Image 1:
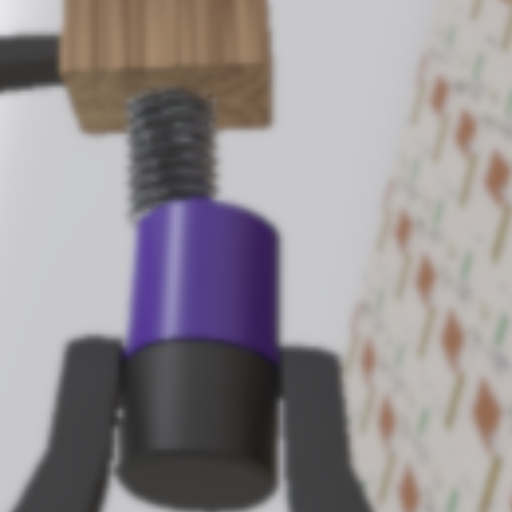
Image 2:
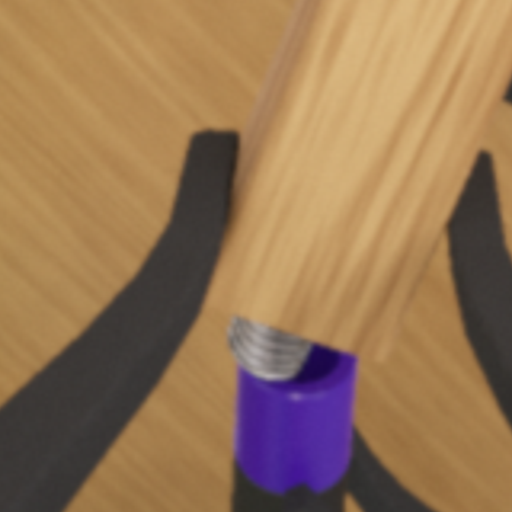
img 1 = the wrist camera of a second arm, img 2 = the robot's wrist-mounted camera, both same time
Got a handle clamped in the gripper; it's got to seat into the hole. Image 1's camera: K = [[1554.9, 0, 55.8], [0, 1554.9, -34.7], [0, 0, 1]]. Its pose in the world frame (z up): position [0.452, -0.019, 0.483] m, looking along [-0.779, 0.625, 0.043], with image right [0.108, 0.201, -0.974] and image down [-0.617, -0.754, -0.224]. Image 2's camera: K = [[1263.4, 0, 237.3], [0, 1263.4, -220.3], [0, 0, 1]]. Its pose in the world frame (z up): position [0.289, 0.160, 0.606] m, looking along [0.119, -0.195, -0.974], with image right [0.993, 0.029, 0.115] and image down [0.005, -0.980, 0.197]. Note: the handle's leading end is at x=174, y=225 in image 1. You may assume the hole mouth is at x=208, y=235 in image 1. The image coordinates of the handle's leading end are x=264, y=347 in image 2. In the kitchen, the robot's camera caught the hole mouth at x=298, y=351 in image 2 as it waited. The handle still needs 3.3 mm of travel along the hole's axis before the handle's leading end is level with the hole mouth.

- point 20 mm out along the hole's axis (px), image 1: x=215, y=73
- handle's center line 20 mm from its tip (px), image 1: x=169, y=45
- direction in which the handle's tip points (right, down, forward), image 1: [-0.01, 0.91, -0.41]
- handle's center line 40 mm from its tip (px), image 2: x=376, y=83
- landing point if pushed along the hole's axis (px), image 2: x=263, y=370
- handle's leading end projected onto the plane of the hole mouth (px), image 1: x=172, y=253
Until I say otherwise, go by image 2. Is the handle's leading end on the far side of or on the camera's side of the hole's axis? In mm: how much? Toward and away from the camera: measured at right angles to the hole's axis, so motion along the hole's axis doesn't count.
camera's side, 3.6 mm
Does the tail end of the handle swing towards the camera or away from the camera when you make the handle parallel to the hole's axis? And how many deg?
away, 4.4°
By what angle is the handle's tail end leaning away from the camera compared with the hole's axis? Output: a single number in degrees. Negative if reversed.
-4.4
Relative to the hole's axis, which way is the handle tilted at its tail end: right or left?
right
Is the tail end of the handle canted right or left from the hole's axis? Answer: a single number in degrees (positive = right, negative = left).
15.3
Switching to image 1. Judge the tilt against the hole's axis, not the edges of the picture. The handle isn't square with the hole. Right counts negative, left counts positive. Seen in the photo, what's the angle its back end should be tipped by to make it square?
-4.9°
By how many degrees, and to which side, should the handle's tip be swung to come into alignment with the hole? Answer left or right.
4.9 degrees, left
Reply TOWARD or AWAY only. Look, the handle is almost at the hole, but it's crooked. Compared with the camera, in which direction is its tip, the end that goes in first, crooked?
AWAY
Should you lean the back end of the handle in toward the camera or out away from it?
away
